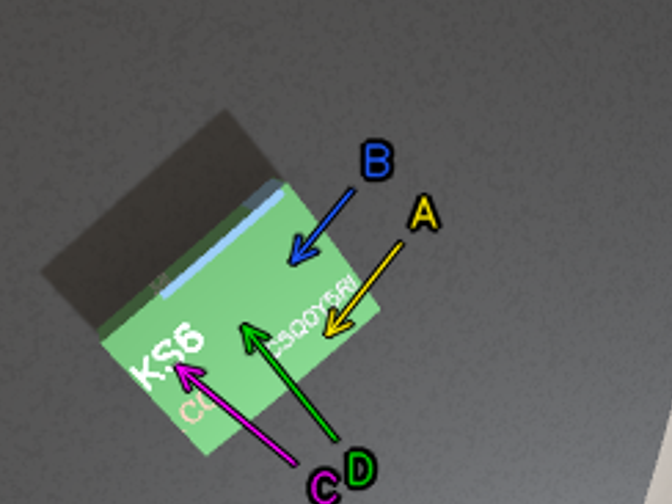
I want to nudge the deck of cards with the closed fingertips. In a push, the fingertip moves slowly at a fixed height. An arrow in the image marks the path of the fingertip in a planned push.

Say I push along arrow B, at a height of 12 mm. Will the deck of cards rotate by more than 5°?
No
